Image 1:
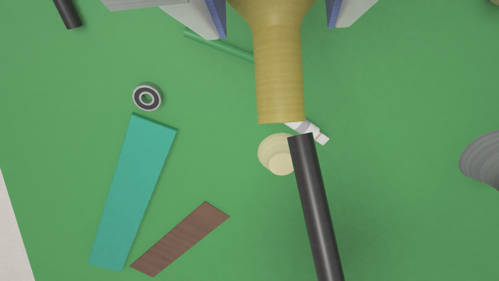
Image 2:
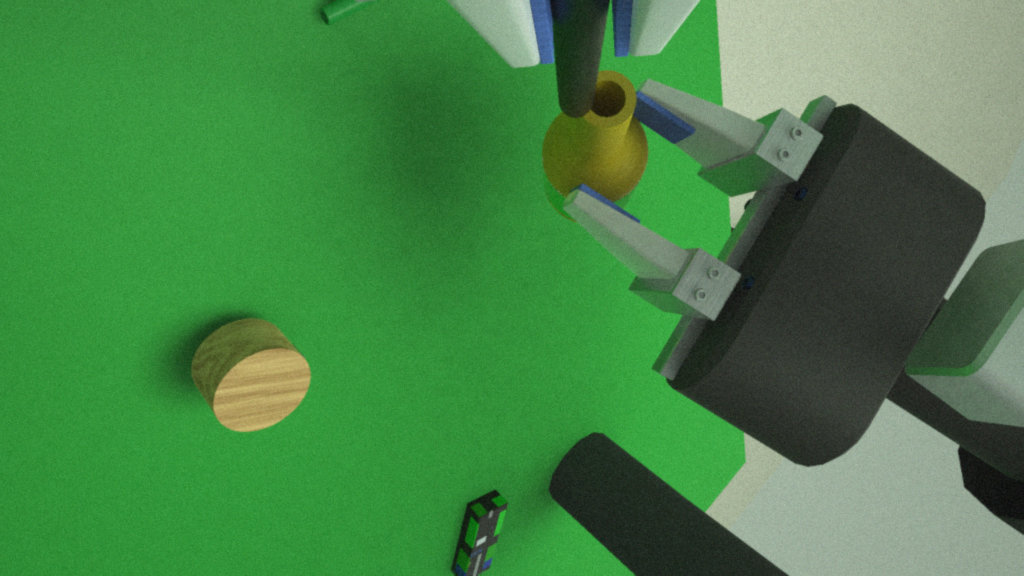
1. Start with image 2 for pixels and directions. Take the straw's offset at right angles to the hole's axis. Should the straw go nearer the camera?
No

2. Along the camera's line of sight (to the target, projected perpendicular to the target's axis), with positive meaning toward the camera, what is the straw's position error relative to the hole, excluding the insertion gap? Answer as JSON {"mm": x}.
{"mm": 3.5}

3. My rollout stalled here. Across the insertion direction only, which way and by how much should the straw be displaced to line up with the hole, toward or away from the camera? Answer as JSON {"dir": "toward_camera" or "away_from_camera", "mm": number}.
{"dir": "away_from_camera", "mm": 3.5}

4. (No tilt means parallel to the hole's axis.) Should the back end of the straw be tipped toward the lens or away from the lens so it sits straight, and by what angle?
Away from the lens, 9°

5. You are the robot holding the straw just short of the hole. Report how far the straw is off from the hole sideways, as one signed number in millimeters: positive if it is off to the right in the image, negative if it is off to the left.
-8.3 mm

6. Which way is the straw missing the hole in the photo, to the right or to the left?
It's missing it to the left.
